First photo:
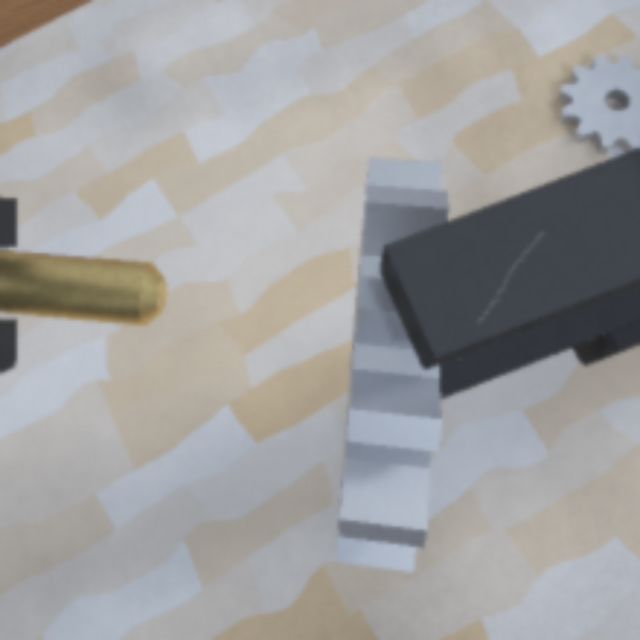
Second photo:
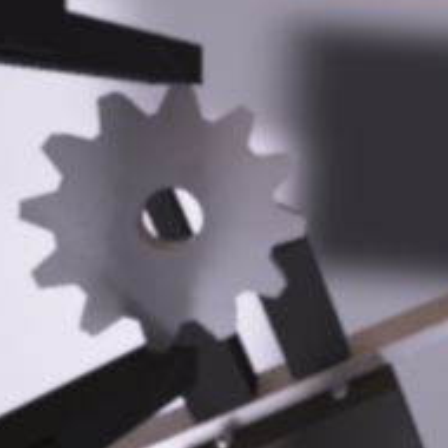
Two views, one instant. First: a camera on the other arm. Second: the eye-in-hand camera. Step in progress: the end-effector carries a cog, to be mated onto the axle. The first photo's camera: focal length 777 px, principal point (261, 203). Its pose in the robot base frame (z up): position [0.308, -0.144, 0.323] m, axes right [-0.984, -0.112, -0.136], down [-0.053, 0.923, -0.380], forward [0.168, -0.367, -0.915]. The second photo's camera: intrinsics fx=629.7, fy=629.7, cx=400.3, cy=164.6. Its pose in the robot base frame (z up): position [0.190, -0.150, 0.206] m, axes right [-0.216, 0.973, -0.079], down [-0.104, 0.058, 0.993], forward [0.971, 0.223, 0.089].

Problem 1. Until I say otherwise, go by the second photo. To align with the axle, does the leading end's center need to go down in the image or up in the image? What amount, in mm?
up, 12.6 mm
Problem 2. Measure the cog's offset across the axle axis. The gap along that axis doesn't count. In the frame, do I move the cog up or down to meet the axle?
up
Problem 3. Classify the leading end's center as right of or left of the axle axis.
right
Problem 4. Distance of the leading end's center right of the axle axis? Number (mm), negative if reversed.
6.9
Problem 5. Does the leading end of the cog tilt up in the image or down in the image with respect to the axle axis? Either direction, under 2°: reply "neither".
neither
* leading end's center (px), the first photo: (352, 350)
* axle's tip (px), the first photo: (162, 295)
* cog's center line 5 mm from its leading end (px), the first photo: (394, 354)
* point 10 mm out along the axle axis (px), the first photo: (230, 301)
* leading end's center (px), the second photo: (174, 213)
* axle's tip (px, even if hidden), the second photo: (156, 142)
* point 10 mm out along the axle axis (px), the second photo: (149, 143)
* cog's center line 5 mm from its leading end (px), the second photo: (171, 216)
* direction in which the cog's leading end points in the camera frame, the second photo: [-0.23, -0.05, 0.97]
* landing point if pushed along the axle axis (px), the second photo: (190, 197)
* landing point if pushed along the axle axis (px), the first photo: (132, 329)
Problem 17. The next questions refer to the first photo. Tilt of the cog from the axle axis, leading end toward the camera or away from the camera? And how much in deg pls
0°
